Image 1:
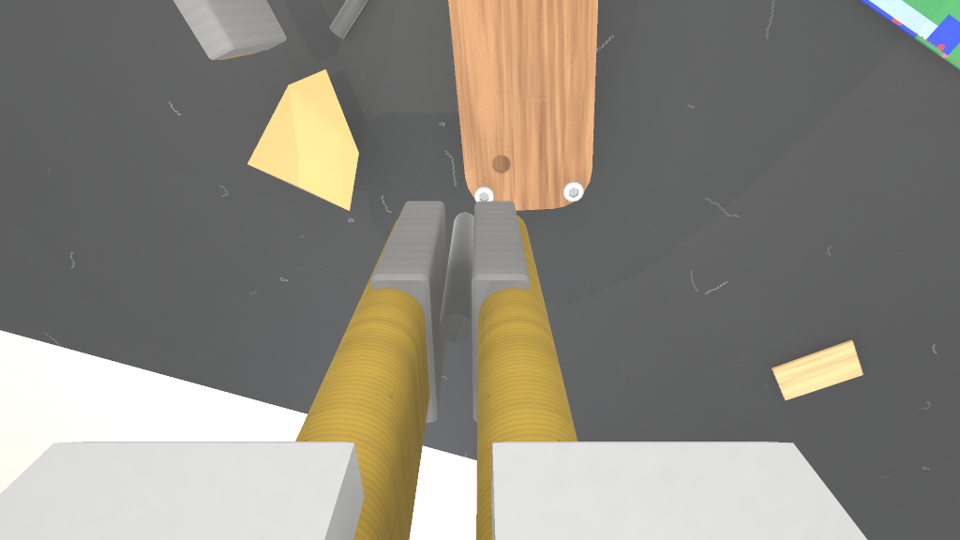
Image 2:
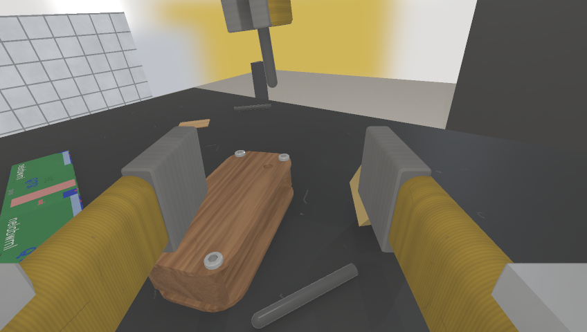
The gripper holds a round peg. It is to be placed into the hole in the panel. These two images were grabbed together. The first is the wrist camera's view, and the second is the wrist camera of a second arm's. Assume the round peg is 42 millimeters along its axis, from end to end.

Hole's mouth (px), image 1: [501, 164]
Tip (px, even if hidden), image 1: [465, 219]
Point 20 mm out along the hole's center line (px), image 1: [498, 183]
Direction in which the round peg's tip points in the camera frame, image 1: [0.00, -0.46, 0.89]
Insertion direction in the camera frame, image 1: [0.07, -0.46, 0.88]
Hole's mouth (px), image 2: [268, 165]
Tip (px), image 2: [273, 87]
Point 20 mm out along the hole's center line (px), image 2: [263, 130]
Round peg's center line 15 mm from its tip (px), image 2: [267, 51]
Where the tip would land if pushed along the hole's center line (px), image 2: [281, 165]
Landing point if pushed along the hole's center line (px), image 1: [479, 171]

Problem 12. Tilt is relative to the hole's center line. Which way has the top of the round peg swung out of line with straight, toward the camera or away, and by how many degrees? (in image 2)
Away from the camera, 2°

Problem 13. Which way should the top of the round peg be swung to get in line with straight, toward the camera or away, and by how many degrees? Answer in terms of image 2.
Toward the camera, 2°

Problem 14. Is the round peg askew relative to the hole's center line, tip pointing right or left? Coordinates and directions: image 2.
Right

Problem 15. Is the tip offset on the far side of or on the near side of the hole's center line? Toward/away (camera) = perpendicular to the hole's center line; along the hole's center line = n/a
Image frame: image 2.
Near side

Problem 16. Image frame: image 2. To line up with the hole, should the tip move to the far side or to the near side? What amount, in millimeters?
1.2 mm to the far side
